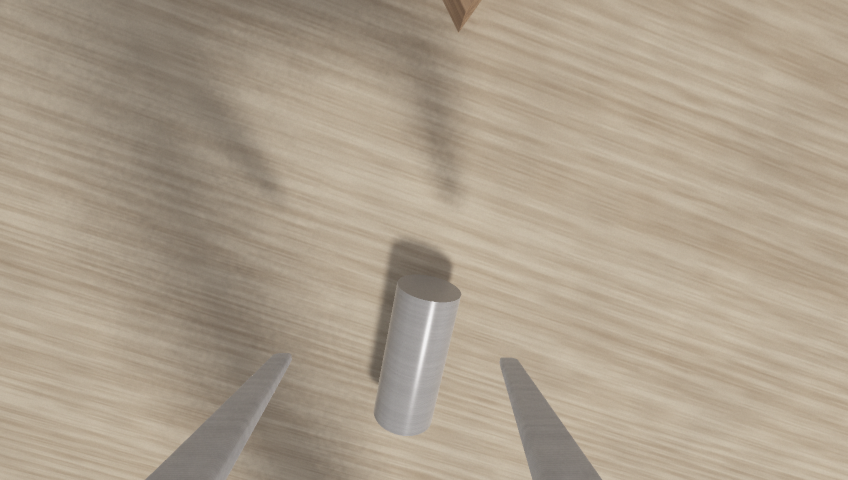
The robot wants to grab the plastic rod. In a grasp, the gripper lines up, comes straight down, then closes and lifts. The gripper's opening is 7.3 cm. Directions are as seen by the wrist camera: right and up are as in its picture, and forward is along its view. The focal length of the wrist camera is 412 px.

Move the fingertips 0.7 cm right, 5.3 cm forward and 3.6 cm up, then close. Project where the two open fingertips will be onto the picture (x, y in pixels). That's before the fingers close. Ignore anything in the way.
(341, 251) and (493, 254)

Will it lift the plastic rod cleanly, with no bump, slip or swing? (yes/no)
no

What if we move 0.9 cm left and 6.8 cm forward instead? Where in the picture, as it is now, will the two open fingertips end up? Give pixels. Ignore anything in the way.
(315, 319) and (457, 322)

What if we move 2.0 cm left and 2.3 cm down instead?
(235, 422) and (443, 426)

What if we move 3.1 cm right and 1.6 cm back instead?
(373, 372) and (607, 376)
